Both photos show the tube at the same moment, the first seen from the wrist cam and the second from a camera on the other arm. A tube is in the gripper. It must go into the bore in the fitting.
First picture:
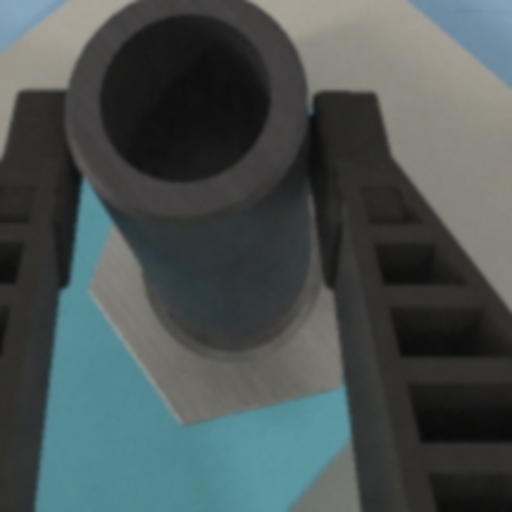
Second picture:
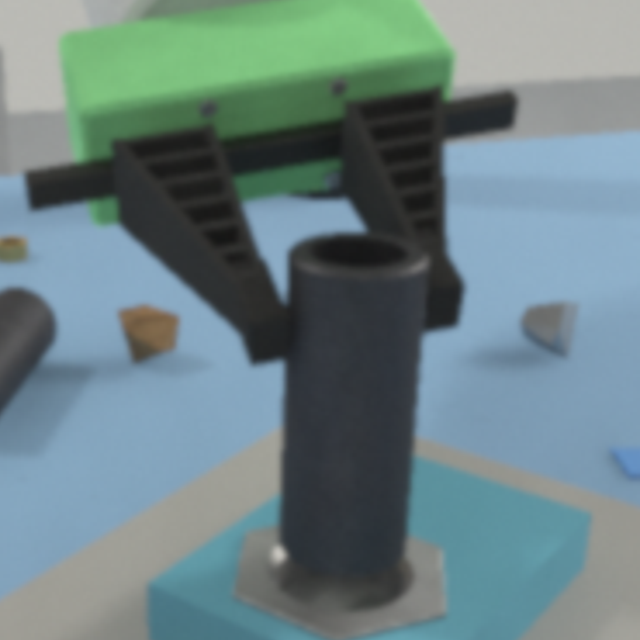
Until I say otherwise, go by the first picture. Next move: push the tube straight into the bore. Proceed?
Yes. It's lined up and straight, so guide it straight in.
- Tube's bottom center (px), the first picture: [228, 245]
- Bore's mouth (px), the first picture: [231, 256]
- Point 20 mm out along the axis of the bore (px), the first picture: [223, 228]
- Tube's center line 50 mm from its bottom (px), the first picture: [202, 155]
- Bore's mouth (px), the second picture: [340, 569]
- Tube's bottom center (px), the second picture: [342, 540]
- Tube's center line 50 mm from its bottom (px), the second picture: [352, 349]
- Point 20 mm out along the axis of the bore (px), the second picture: [344, 497]
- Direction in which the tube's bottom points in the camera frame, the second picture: [0.01, 0.93, 0.38]
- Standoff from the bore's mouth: 0.0080 m
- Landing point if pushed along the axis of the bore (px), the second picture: [340, 569]
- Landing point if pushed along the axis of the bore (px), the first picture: [231, 255]
